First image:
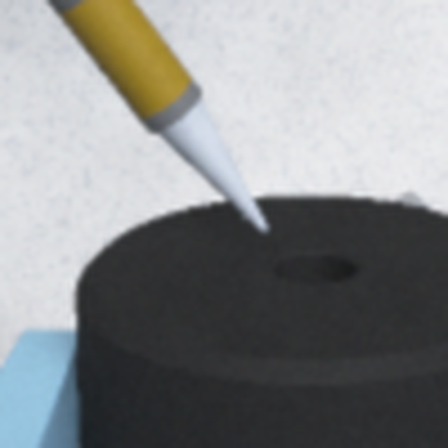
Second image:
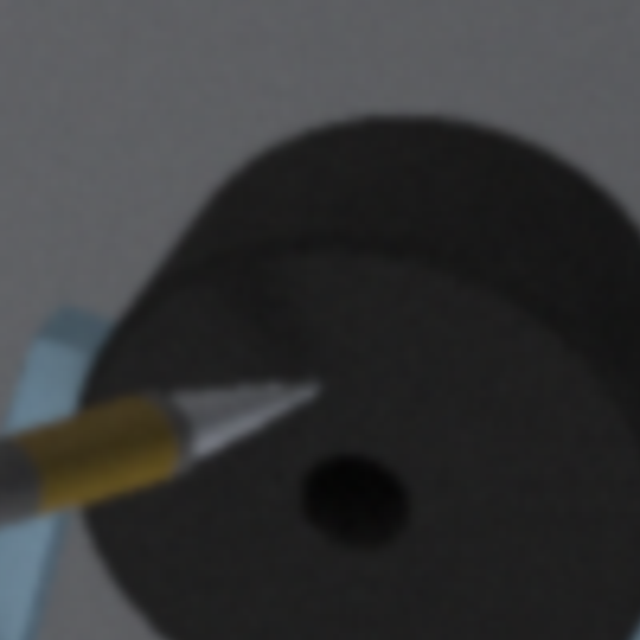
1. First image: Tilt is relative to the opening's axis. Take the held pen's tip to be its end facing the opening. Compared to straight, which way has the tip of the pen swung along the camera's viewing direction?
Away from the camera
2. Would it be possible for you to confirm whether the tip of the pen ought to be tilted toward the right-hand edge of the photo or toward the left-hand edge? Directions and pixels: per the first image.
It ought to be tilted toward the left-hand edge.
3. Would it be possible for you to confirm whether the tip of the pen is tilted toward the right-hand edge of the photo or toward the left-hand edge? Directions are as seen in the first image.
It is tilted toward the right-hand edge.
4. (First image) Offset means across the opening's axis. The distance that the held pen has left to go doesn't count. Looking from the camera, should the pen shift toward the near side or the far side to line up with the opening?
Near side
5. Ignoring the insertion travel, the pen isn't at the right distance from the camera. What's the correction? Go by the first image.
Bring it closer to the camera.
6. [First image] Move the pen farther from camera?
No
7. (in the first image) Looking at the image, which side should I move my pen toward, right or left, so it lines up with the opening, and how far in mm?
Right, 5.3 mm
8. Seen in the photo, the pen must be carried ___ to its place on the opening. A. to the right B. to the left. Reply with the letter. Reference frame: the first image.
A
